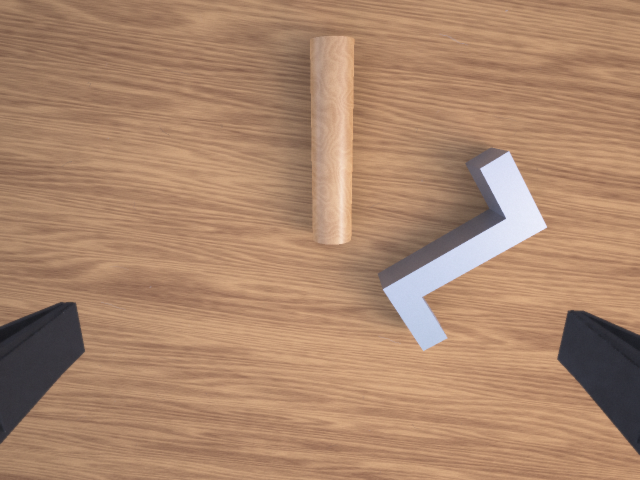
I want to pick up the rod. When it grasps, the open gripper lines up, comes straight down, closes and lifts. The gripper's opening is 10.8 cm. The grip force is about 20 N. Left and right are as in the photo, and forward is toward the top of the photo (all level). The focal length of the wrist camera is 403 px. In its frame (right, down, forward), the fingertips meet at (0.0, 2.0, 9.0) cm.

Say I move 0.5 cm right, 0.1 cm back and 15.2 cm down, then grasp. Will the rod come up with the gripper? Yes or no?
No

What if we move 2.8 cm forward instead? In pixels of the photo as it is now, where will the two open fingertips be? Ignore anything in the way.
(55, 204) and (587, 212)

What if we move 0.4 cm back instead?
(84, 343) and (558, 351)

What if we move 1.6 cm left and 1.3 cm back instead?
(24, 374) and (485, 382)
